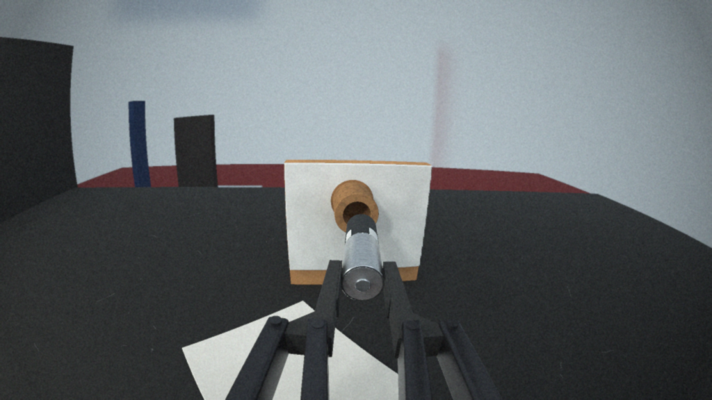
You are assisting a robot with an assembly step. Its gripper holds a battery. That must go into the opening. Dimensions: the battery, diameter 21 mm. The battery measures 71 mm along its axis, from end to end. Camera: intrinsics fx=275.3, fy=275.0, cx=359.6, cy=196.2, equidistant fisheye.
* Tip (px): (361, 227)
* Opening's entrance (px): (356, 214)
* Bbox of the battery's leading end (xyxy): [346, 214, 376, 241]
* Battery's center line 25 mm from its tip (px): (361, 243)
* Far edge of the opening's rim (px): (360, 226)
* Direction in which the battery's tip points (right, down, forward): [0.00, -0.28, 0.96]
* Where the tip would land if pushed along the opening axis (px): (356, 214)
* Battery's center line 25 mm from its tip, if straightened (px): (366, 243)
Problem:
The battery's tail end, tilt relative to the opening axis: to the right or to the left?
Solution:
Left
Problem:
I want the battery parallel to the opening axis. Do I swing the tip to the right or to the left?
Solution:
Left
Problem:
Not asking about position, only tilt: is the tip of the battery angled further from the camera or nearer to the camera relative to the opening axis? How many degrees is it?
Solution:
3° further
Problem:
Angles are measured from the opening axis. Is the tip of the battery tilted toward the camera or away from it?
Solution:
away
